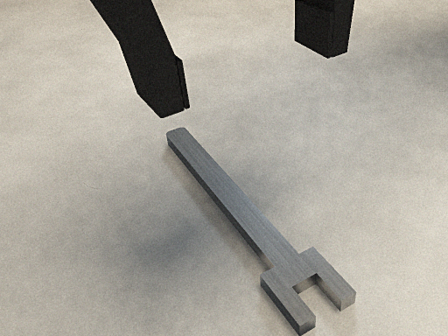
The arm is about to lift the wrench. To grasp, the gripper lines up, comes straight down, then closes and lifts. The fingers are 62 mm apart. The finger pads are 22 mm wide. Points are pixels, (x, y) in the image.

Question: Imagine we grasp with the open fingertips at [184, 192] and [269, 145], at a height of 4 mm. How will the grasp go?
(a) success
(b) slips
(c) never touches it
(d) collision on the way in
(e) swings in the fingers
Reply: a
